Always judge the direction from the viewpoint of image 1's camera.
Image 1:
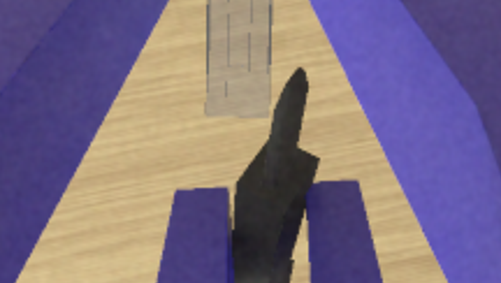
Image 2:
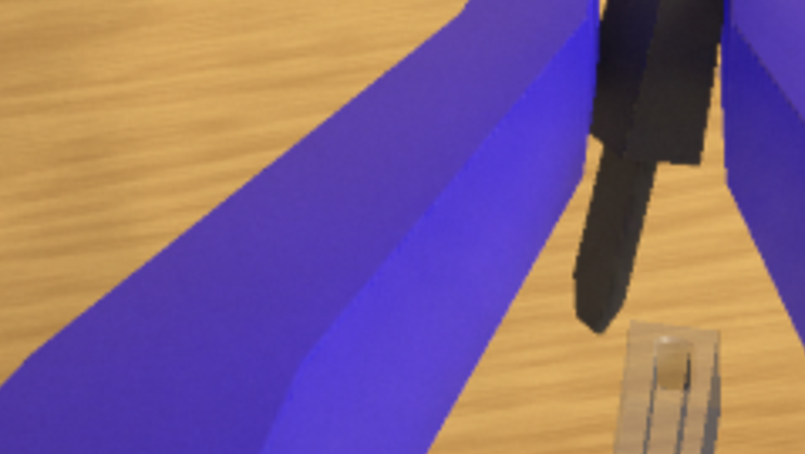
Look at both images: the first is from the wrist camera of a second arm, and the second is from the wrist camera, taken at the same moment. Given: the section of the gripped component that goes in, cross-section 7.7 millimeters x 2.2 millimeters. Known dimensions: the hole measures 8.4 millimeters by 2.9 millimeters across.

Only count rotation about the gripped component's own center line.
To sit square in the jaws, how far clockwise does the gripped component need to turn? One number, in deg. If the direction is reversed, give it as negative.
-28
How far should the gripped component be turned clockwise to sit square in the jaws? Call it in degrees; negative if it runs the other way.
-28
